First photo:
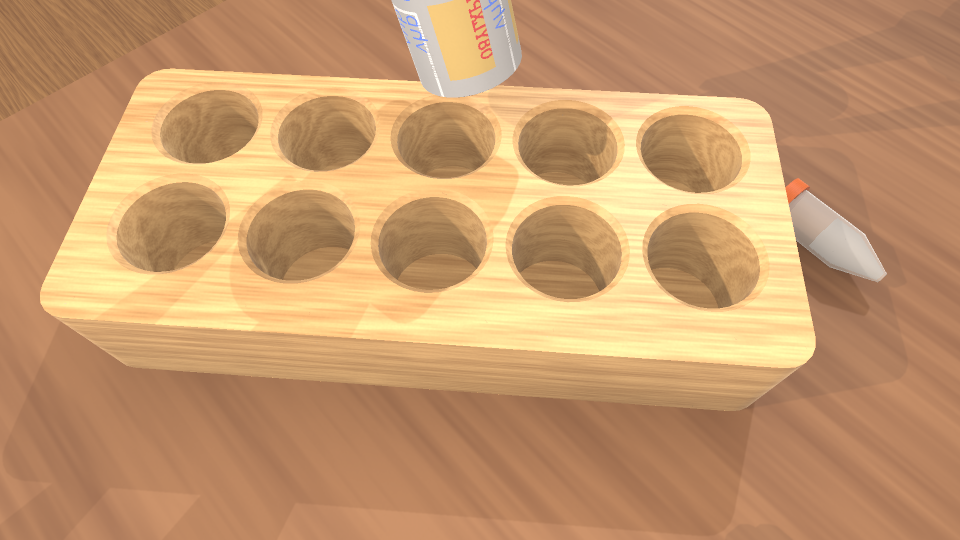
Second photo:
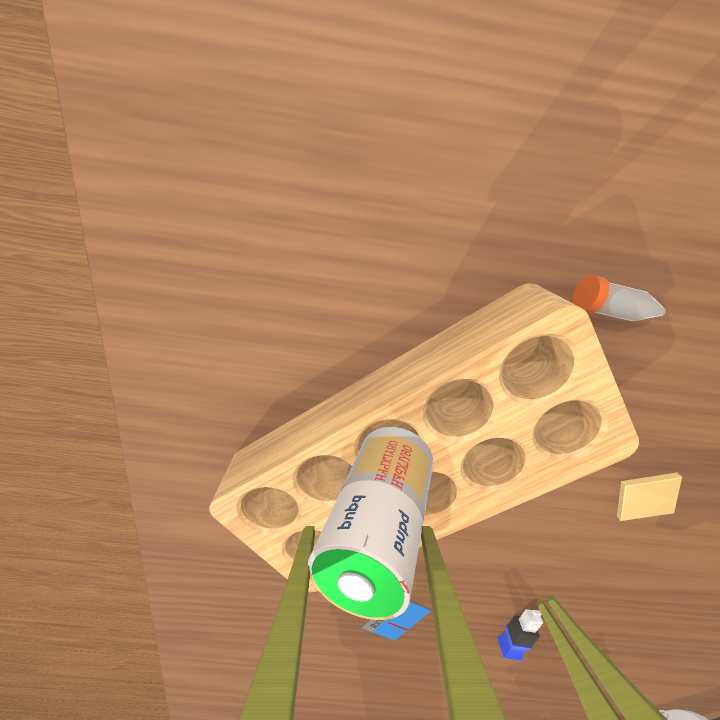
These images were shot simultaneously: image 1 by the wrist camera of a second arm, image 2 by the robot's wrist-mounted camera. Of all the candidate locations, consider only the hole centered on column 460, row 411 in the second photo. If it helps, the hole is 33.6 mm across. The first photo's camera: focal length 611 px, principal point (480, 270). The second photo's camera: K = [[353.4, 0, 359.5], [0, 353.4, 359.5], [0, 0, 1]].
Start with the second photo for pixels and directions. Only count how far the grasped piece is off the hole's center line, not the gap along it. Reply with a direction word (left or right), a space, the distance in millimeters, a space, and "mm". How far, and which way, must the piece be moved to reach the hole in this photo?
right 35 mm

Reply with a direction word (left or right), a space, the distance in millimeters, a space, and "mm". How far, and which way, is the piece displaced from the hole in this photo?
left 35 mm

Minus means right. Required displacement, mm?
-35 mm

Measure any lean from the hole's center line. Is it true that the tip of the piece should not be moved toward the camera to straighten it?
No

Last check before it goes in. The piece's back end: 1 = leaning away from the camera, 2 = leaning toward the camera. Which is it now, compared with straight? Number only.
2

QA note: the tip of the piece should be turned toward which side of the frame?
Left
